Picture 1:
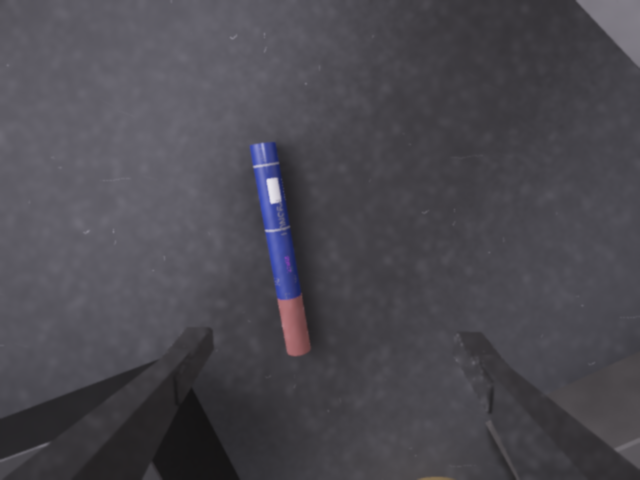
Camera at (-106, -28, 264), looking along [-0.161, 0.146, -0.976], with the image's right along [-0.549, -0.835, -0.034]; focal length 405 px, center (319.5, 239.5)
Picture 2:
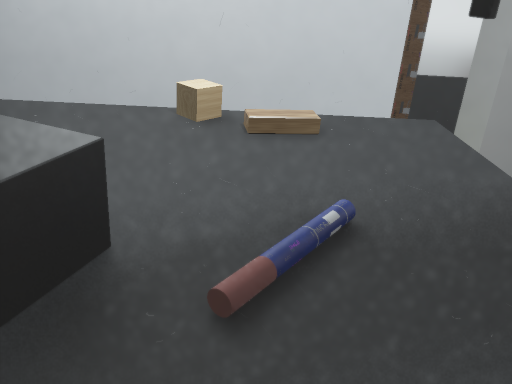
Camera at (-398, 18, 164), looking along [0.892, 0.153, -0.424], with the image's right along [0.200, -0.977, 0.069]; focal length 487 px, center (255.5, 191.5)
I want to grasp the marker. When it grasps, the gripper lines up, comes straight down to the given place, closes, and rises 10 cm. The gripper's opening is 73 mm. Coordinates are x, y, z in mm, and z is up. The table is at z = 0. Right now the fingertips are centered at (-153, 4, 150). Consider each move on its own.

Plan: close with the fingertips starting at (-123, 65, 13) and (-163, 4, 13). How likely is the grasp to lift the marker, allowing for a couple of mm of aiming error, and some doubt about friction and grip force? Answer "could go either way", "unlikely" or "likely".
unlikely

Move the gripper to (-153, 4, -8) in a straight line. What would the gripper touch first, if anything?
The marker

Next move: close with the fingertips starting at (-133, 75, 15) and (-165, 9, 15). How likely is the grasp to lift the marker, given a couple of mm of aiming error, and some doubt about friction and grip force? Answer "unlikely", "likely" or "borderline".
unlikely

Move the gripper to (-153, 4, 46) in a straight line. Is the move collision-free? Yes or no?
Yes

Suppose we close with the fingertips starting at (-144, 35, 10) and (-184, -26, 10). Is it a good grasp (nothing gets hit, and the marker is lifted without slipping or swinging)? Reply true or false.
false

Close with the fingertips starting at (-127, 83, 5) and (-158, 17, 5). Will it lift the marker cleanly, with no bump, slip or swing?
Yes

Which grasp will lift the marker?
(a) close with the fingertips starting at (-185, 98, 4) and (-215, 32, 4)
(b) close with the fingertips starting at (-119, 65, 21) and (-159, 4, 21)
(a)

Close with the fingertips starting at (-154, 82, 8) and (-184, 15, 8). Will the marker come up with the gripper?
Yes.

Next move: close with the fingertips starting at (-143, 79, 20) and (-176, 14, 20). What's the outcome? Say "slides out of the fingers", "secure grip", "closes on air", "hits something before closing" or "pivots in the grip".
closes on air

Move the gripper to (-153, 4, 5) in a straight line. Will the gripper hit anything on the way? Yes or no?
Yes

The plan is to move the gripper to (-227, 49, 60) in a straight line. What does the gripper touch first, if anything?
Nothing

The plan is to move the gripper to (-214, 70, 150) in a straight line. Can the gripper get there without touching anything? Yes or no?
Yes
